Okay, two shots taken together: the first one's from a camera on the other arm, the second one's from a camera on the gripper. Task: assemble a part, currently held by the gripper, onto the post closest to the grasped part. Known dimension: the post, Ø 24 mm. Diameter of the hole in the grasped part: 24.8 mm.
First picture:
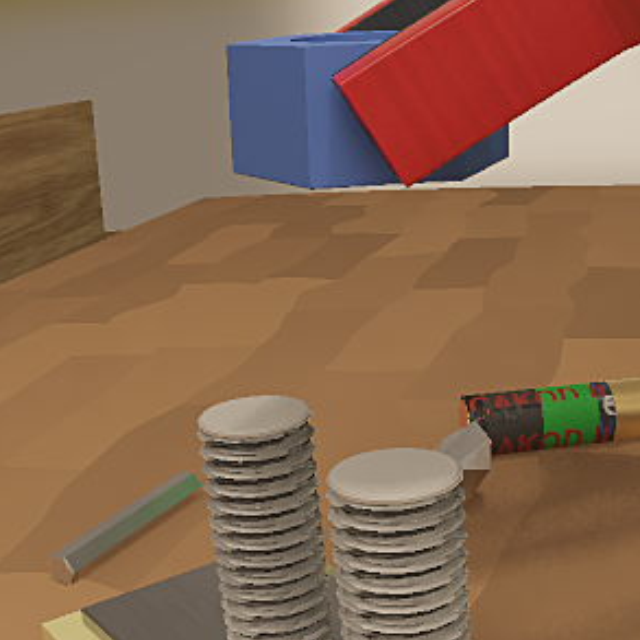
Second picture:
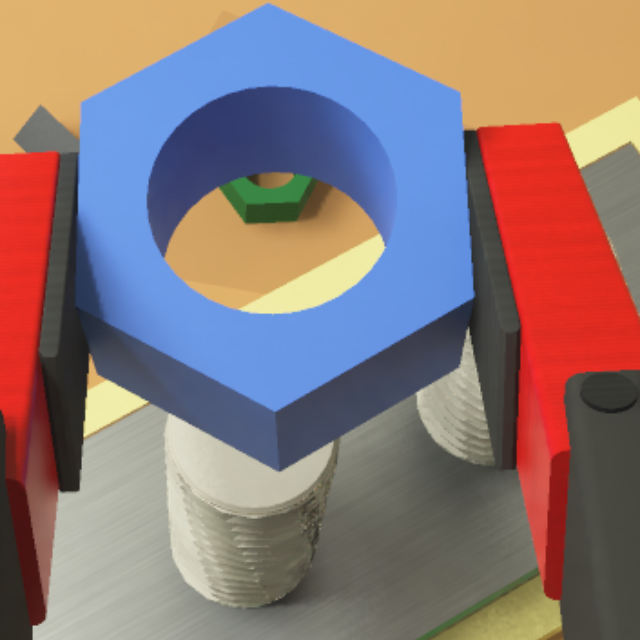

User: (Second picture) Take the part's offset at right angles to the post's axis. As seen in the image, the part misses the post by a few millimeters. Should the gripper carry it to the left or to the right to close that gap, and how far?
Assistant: To the left, 0.9 mm
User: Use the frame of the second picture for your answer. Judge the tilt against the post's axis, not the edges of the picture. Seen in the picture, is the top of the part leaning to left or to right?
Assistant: left
